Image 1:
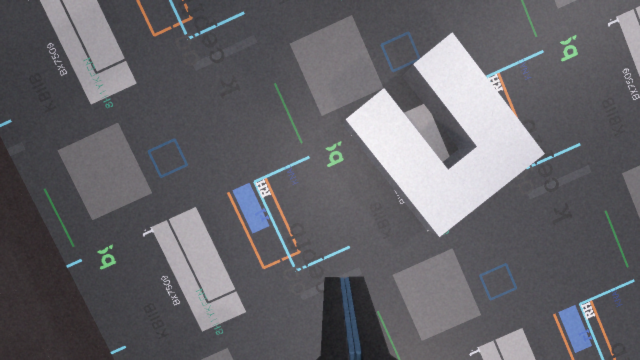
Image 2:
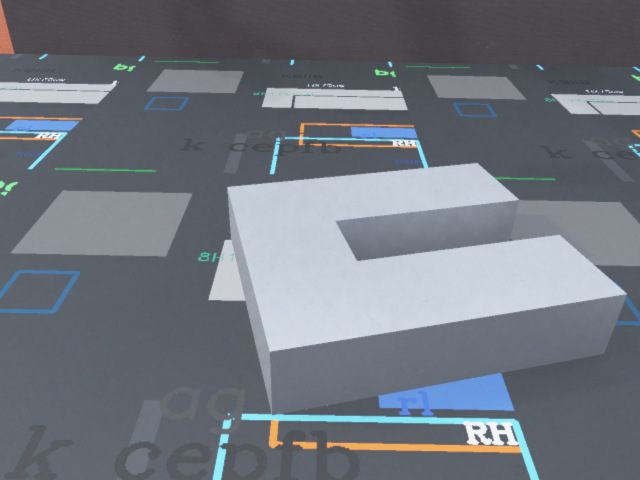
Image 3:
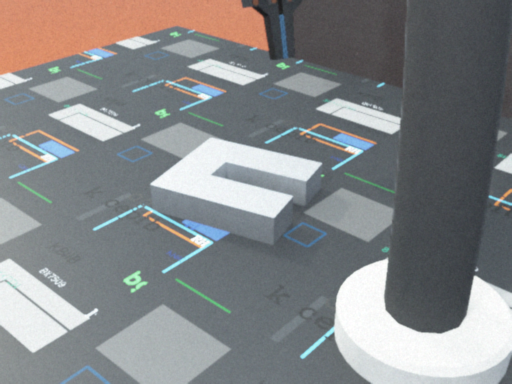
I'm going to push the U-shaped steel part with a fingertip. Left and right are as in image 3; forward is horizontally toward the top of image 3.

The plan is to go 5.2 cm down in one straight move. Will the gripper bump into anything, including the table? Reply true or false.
false
